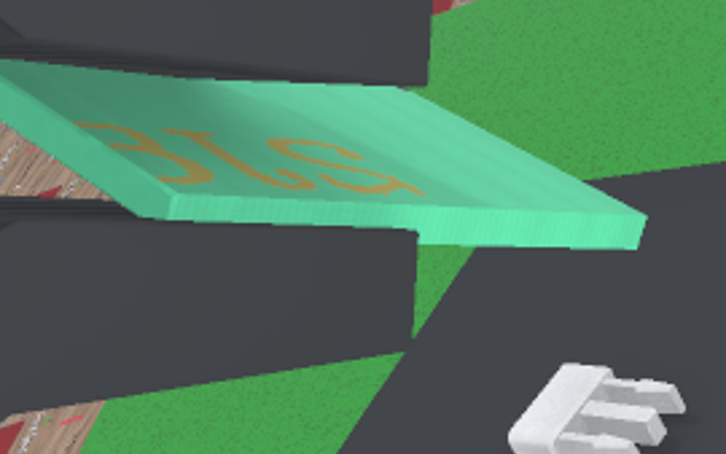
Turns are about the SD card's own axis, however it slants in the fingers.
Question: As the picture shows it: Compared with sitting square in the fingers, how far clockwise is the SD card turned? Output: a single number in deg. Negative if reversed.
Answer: +18

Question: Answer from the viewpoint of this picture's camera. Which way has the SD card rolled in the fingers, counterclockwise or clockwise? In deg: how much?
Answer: Clockwise, 18°

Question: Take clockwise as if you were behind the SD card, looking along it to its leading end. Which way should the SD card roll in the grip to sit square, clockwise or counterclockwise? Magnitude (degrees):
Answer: Counterclockwise, 18°

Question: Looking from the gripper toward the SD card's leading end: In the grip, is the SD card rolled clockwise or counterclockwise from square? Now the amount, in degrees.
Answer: Clockwise, 18°
